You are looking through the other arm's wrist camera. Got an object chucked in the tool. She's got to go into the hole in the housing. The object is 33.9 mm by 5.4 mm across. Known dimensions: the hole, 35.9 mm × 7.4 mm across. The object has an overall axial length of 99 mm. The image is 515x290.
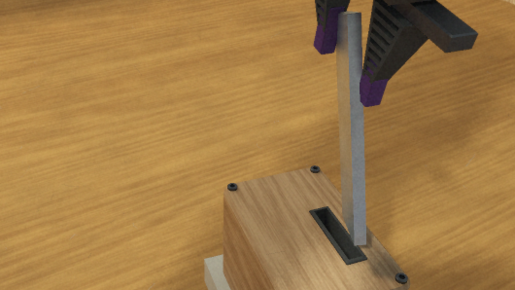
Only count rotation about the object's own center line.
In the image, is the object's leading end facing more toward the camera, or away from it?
Away
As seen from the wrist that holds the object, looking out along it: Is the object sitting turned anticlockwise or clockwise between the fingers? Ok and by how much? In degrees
21 deg clockwise
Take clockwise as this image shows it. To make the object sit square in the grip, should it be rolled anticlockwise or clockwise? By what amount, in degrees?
21 deg anticlockwise
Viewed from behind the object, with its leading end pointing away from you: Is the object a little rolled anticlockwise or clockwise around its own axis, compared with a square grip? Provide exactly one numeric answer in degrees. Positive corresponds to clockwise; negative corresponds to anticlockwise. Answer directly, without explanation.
21
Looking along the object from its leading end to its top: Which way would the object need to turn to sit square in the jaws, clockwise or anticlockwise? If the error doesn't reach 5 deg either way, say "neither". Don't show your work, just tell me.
Clockwise
